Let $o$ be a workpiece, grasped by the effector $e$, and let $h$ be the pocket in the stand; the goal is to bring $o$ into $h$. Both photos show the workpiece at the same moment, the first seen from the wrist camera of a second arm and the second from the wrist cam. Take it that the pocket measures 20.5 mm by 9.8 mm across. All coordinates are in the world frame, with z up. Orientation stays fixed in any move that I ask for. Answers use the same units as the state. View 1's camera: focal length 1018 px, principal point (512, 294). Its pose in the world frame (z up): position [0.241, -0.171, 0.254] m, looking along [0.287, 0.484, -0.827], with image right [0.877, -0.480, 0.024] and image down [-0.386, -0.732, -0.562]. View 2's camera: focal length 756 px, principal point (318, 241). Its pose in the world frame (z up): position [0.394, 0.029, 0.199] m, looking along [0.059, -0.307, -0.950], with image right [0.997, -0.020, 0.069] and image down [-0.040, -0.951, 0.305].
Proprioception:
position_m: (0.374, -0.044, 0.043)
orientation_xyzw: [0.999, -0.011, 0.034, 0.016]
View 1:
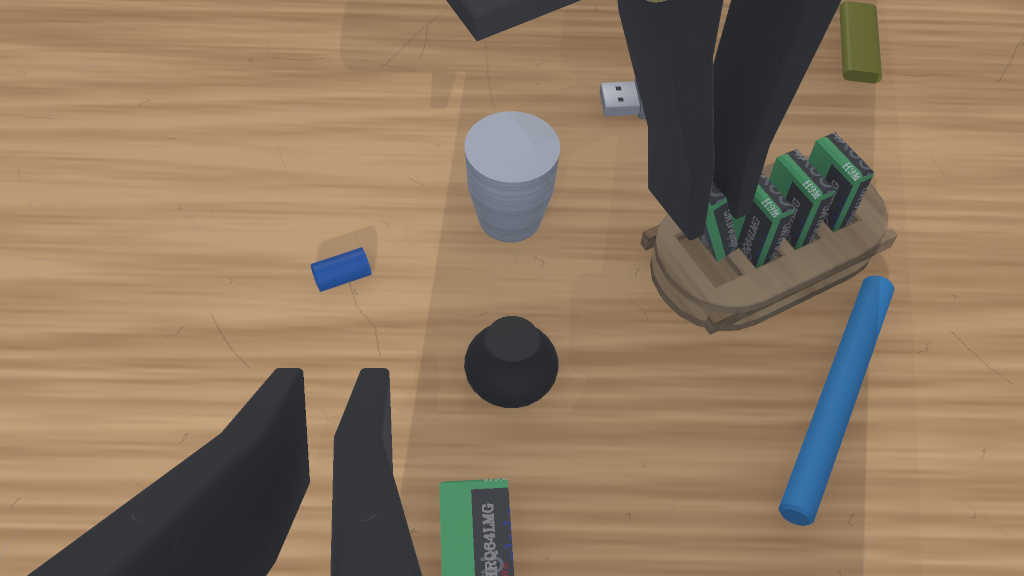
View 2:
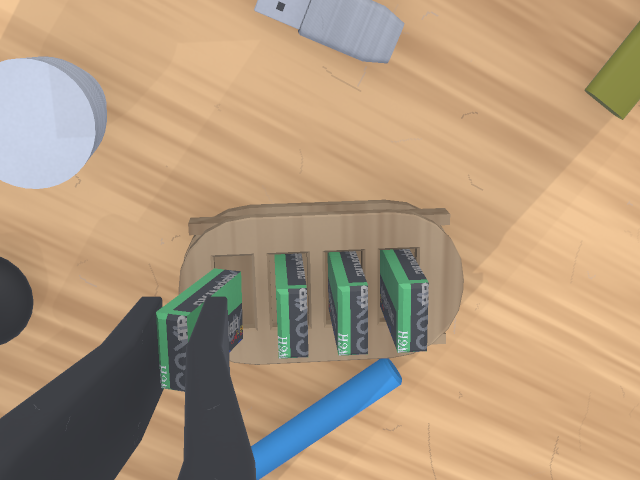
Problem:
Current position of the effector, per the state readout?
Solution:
(0.374, -0.044, 0.043)
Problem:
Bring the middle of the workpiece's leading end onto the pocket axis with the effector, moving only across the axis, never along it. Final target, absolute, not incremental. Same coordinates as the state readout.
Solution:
(0.375, -0.045, 0.043)
